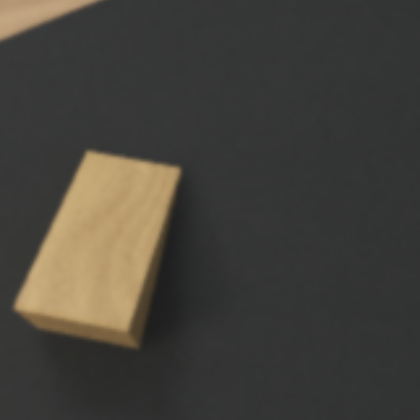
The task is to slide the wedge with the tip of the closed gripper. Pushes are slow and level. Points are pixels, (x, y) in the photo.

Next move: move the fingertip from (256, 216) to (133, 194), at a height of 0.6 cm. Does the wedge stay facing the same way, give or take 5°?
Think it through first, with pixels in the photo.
In the photo, it goes mostly left.
The center of mass is at (101, 262).
The push's line passes above the center of mass.
Pushing left, above the center of mass, turns it counterclockwise.
Answer: No.
